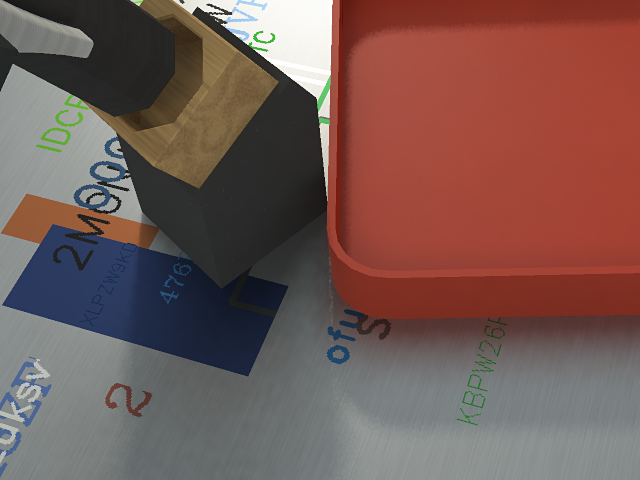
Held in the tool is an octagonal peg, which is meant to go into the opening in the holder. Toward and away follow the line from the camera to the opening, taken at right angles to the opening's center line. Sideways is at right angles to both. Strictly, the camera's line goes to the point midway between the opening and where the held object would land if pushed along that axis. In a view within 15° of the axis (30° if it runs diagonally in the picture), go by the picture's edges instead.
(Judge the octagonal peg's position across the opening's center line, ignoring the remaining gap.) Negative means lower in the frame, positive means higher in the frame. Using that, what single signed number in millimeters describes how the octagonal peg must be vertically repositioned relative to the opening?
+1 mm
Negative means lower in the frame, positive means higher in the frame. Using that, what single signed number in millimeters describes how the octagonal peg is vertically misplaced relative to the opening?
-1 mm
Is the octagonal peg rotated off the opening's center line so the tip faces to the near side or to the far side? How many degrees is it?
0°
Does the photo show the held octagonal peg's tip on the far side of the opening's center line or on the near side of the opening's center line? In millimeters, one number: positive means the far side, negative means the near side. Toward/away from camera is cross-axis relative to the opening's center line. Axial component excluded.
0
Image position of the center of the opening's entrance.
[152, 73]
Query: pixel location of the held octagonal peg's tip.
[135, 66]
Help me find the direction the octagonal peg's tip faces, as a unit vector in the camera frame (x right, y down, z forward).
[0.45, 0.22, 0.87]
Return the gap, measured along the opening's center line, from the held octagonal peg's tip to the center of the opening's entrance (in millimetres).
7 mm
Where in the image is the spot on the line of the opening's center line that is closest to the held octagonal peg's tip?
[137, 63]
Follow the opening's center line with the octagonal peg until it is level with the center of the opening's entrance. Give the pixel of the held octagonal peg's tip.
[150, 76]
